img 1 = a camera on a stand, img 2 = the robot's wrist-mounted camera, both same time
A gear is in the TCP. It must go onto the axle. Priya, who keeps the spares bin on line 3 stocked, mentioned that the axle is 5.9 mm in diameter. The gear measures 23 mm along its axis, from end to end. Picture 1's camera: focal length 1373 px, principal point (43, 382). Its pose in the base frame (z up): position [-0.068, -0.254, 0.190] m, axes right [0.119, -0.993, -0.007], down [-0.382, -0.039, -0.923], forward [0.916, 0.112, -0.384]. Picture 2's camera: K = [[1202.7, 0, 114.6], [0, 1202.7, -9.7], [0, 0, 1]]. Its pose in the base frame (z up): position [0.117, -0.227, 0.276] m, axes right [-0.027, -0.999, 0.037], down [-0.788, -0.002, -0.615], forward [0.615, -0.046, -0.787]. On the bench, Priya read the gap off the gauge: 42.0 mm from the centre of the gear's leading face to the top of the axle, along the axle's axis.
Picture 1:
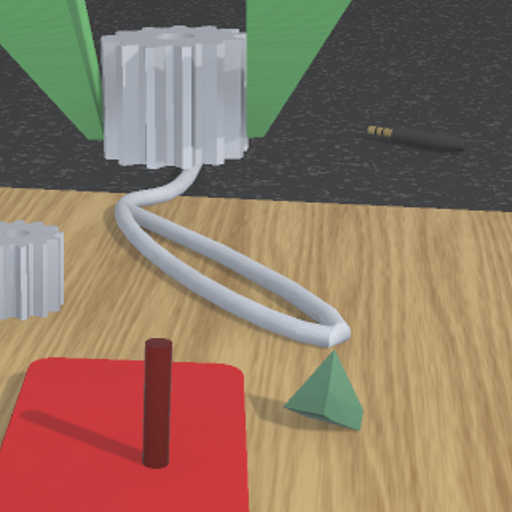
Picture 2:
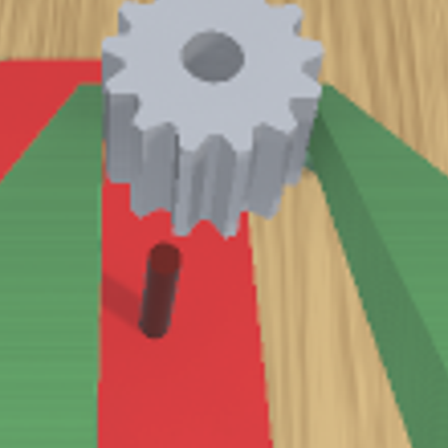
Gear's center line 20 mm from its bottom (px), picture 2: (211, 68)
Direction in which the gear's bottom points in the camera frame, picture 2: [0.00, 0.62, 0.79]
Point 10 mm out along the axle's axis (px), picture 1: (159, 298)
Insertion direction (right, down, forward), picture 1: [0.01, 0.92, 0.38]
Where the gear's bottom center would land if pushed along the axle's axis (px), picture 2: (179, 273)
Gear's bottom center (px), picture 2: (202, 147)
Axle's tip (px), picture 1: (158, 342)
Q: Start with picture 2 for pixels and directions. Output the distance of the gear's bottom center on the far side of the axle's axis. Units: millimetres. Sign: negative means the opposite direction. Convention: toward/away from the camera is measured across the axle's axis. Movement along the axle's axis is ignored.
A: -2
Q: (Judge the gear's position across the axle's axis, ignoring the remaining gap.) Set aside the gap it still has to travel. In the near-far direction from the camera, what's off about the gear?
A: It's too near the camera.
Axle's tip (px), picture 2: (164, 258)
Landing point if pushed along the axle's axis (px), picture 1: (169, 347)
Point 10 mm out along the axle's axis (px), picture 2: (169, 231)
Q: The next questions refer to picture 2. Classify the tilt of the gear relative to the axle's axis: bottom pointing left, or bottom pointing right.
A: Right
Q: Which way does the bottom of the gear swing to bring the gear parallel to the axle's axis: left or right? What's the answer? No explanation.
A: Left
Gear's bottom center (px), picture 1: (175, 152)
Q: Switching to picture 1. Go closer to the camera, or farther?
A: Farther.
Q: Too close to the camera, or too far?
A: Too close.
